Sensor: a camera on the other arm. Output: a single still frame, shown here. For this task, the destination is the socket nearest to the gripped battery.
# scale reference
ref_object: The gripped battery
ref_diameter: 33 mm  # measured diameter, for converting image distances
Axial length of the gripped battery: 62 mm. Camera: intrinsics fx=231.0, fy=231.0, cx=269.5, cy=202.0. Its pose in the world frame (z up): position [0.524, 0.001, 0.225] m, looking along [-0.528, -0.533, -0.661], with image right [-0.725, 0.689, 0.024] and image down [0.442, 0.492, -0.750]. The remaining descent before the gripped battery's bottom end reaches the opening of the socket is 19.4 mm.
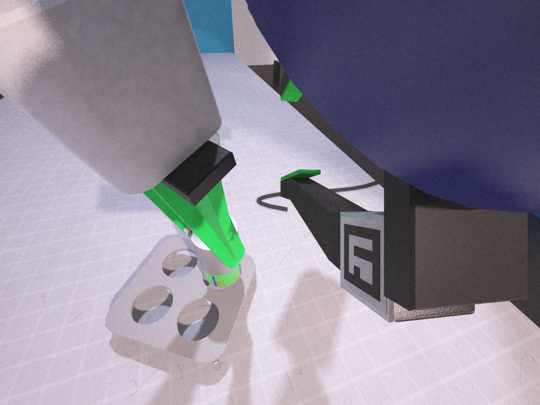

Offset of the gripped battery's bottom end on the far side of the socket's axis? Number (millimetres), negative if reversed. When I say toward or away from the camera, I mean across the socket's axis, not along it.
-10

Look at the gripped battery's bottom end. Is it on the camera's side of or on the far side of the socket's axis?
Camera's side

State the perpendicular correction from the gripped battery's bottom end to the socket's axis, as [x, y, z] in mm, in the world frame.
[-0.9, -10.3, 0.0]

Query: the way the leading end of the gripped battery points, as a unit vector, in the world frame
[-0.07, -0.10, -0.99]

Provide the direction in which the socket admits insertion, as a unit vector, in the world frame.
[0.00, 0.00, -1.00]

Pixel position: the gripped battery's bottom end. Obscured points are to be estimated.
(223, 269)

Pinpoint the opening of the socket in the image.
(220, 273)

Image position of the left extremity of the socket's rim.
(202, 277)

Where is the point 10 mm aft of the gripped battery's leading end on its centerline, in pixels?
(222, 264)

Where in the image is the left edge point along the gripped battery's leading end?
(204, 274)

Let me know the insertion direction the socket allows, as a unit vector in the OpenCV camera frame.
[-0.02, 0.75, 0.66]

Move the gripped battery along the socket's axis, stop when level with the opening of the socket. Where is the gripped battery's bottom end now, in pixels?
(225, 280)
